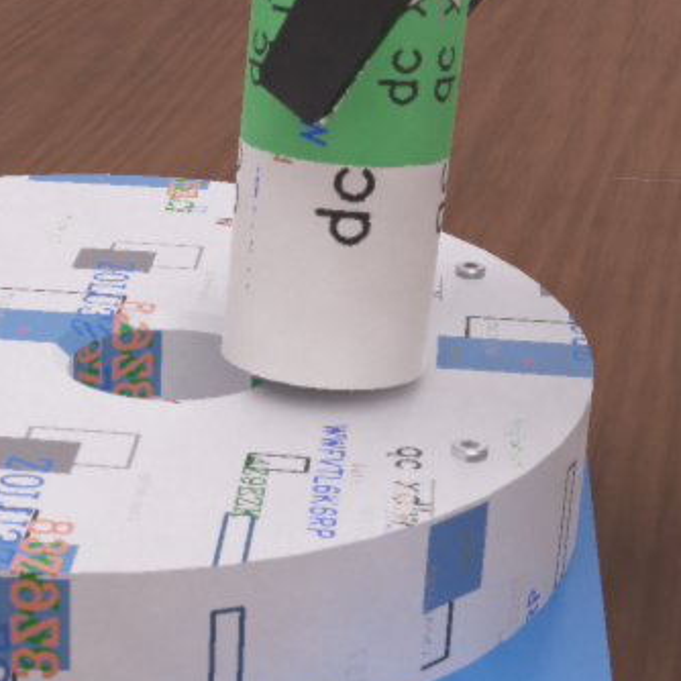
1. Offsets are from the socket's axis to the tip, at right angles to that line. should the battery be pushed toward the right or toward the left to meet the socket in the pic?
toward the left

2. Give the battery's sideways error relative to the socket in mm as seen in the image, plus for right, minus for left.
+19.9 mm

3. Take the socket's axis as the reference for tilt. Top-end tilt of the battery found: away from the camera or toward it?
The top end is tilted 6.4° away from the camera.

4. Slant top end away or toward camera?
toward

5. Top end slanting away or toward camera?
away

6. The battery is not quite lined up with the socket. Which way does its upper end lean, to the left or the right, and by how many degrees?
To the right, 3.1°

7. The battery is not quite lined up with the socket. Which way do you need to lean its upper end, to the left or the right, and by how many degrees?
To the left, 3.1°

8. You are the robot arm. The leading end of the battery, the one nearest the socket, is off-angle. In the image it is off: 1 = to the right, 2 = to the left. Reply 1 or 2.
2

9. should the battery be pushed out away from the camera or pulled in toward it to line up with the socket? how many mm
pushed out away from the camera, 4.5 mm
